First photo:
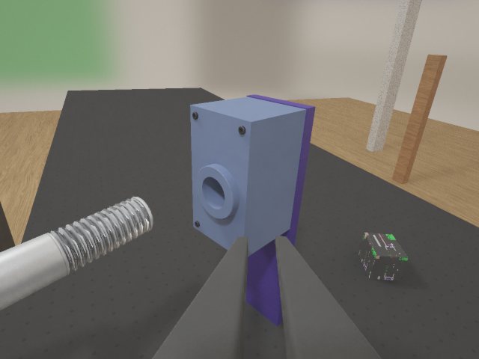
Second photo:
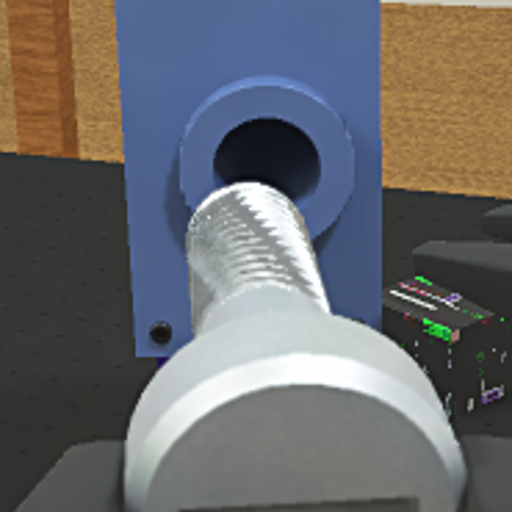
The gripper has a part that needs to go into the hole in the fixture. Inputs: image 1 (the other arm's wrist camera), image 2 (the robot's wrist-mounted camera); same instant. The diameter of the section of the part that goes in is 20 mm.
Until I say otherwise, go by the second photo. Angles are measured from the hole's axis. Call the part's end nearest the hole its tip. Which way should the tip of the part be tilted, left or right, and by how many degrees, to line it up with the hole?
Right, 5 degrees
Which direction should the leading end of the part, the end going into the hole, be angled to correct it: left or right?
right
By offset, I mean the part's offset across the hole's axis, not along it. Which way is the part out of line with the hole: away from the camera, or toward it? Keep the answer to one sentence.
It is out of line toward the camera.
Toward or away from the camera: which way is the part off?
Toward the camera
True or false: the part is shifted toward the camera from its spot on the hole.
True
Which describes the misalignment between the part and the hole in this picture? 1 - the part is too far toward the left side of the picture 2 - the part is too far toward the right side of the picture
1
